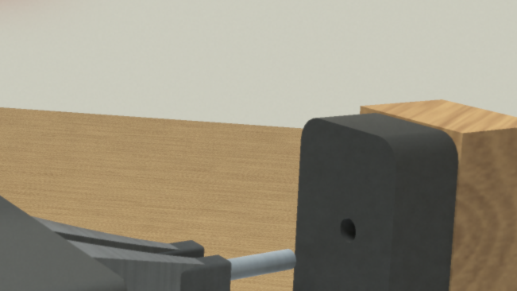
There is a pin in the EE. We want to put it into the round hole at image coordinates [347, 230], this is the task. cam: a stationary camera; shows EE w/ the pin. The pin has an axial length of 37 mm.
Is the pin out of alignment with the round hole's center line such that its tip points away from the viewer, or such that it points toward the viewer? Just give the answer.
away

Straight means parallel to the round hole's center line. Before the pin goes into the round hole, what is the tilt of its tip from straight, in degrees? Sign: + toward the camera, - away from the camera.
-7°

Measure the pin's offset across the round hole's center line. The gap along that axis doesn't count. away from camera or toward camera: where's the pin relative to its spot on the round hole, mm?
away from camera, 24.6 mm
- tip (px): (289,259)
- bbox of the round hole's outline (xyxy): [340, 217, 355, 242]
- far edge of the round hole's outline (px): (340,231)
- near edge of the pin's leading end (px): (295,258)
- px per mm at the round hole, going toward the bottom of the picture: 3.6
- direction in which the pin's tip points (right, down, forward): [0.77, -0.03, 0.64]
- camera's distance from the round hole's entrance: 32.9 cm
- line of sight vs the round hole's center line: 52 deg
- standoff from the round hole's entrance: 4.4 mm
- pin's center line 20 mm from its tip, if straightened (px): (233,268)
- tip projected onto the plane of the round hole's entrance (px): (300,257)
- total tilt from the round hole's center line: 7 deg
